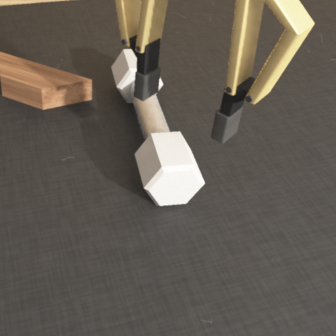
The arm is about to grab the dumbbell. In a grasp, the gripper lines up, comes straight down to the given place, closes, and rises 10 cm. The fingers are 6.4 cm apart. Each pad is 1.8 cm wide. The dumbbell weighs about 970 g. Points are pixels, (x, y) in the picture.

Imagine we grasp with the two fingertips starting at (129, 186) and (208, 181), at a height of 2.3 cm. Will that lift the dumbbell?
No
